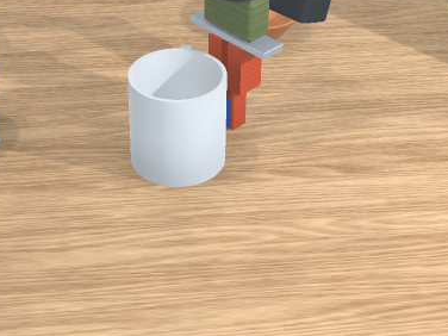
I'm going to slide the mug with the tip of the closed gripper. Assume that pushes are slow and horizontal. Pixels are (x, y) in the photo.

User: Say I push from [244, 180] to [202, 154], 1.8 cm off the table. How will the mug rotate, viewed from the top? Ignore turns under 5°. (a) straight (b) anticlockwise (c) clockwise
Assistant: a
